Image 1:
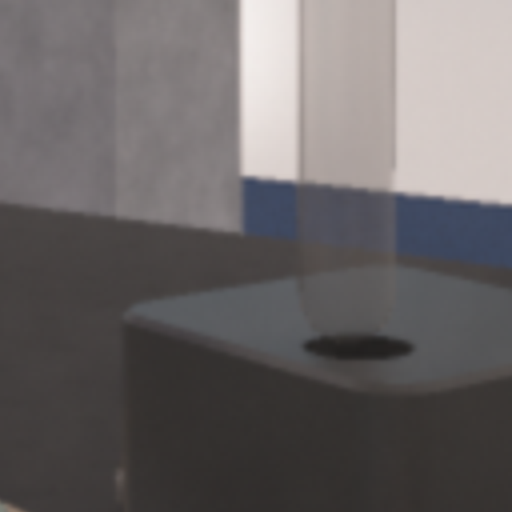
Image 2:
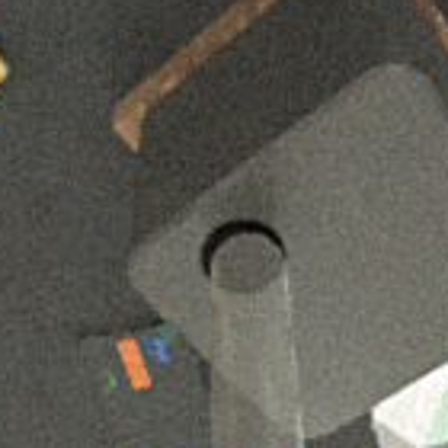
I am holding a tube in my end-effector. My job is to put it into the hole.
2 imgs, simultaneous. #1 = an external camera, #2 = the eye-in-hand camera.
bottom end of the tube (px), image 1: (346, 340)
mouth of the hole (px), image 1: (358, 347)
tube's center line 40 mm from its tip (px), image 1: (347, 64)
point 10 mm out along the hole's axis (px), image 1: (358, 278)
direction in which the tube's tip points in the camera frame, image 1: [0.01, 1.00, 0.08]
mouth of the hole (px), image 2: (243, 257)
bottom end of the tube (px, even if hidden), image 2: (247, 252)
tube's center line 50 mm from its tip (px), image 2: (256, 434)
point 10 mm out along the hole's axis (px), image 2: (244, 288)
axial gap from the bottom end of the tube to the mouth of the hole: 0.8 mm
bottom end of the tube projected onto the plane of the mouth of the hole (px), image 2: (247, 249)
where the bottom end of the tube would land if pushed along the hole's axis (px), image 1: (346, 345)
